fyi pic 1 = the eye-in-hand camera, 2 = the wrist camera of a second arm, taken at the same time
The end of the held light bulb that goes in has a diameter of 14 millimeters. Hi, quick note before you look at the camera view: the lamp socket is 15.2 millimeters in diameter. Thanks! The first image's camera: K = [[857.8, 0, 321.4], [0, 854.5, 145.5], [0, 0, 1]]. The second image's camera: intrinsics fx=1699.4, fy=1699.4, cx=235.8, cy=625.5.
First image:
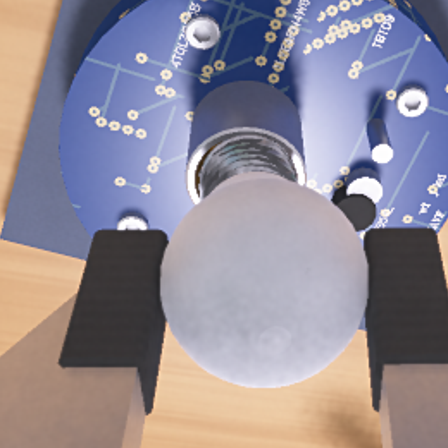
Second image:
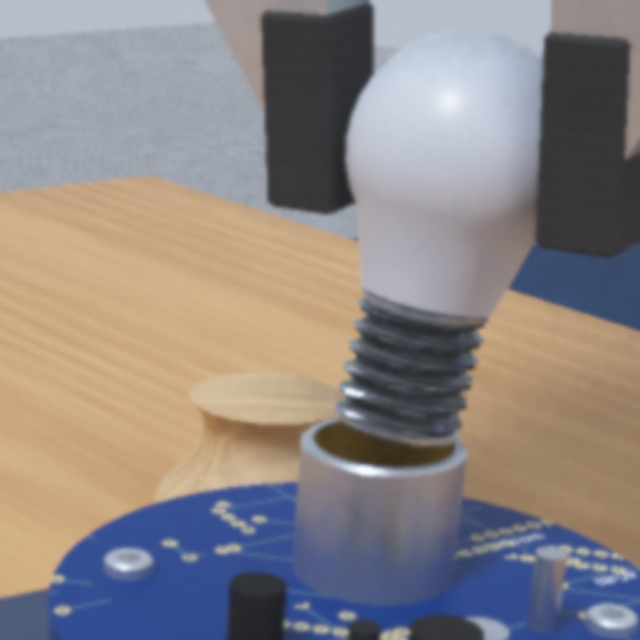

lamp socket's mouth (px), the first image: (246, 181)
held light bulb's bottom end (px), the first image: (247, 176)
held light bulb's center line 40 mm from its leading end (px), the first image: (274, 337)
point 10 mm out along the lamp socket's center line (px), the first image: (245, 221)
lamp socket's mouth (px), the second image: (384, 441)
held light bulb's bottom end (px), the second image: (394, 427)
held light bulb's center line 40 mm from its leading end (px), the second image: (490, 38)
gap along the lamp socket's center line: 1.3 mm
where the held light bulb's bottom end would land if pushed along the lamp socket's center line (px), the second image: (393, 438)
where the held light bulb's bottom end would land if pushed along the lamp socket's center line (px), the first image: (247, 172)

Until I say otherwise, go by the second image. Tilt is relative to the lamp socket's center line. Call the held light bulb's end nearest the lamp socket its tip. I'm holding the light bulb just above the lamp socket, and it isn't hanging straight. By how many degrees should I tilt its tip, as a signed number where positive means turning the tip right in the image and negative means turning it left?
8°

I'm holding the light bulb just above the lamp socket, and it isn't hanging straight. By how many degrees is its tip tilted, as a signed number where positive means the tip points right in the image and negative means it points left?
-8°

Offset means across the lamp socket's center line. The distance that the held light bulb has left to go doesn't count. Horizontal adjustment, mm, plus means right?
-1.0 mm

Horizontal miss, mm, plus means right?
1.0 mm

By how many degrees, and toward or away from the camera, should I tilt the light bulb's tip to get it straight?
6 degrees, away from the camera.

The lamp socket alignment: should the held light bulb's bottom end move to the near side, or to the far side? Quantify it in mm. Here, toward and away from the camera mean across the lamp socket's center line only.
near side, 1.2 mm

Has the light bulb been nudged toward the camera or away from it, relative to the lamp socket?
Away from it
